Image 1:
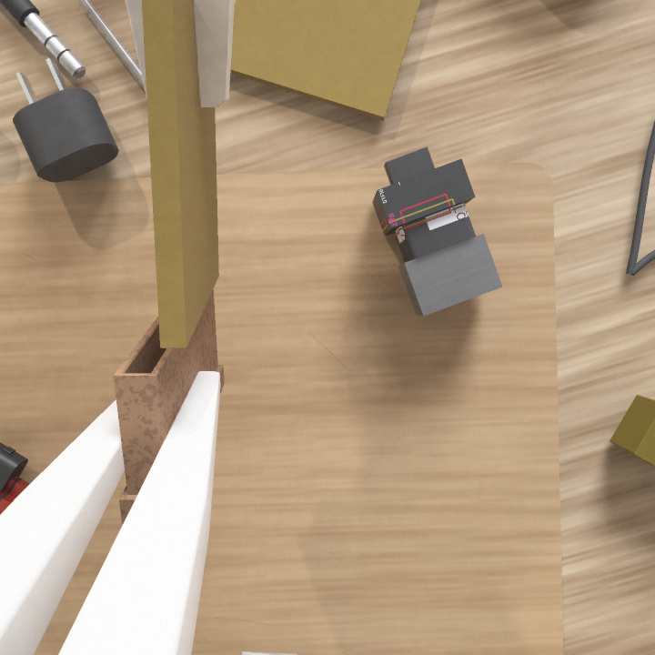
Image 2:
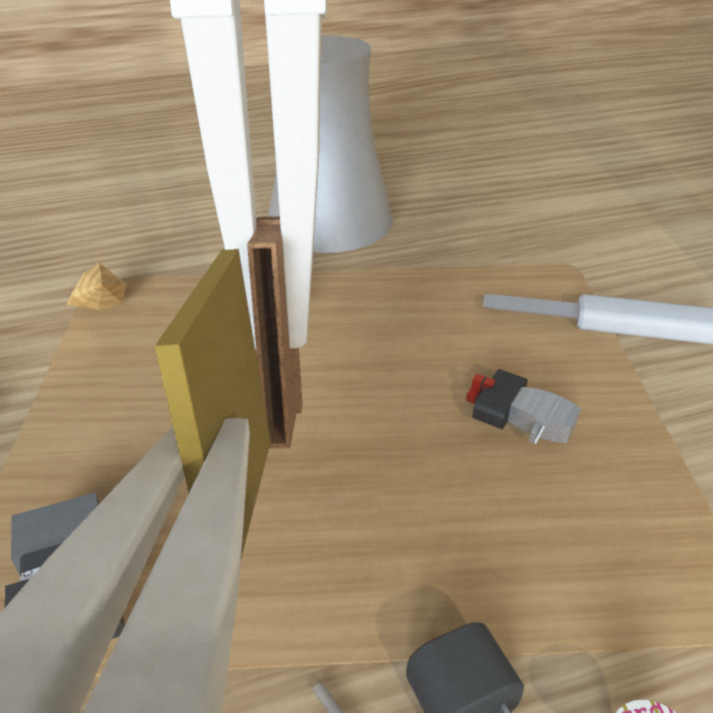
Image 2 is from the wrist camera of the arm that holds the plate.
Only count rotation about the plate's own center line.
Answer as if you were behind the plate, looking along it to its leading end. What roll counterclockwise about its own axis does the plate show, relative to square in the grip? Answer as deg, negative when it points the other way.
3
